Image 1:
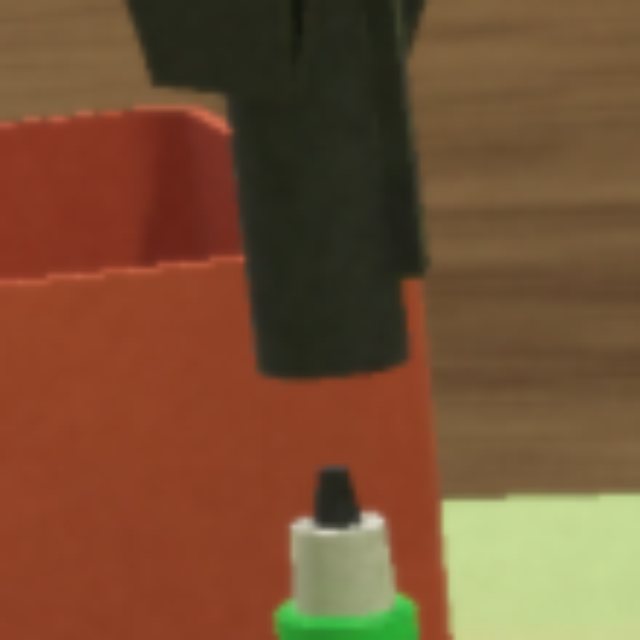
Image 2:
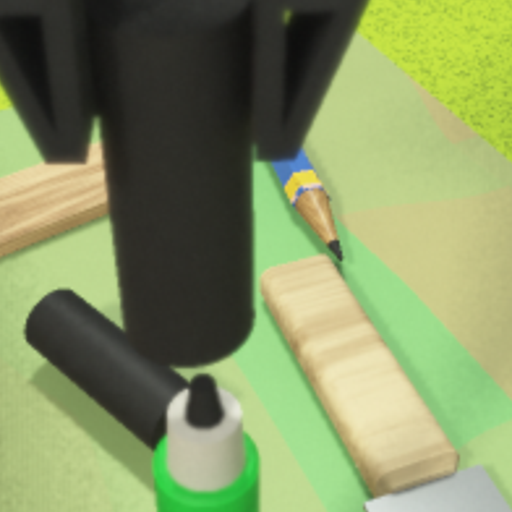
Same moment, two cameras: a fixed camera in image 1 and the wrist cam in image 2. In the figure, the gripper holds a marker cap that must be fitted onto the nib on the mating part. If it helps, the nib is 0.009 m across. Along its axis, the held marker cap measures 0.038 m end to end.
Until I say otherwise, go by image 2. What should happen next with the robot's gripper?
Move the marker cap 1.1 mm right. Then slide it straight on.
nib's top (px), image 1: [332, 469]
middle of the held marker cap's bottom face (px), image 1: [334, 367]
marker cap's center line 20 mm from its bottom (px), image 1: [308, 147]
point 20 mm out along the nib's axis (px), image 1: [313, 250]
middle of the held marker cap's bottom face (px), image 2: [189, 319]
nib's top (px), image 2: [202, 382]
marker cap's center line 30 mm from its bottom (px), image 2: [172, 74]
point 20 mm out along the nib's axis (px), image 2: [196, 240]
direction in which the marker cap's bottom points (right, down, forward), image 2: [0.02, 0.80, 0.60]
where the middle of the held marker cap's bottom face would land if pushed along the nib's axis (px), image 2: [192, 380]
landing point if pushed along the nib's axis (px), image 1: [343, 466]

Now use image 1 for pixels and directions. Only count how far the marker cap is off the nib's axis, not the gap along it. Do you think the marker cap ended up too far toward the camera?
No
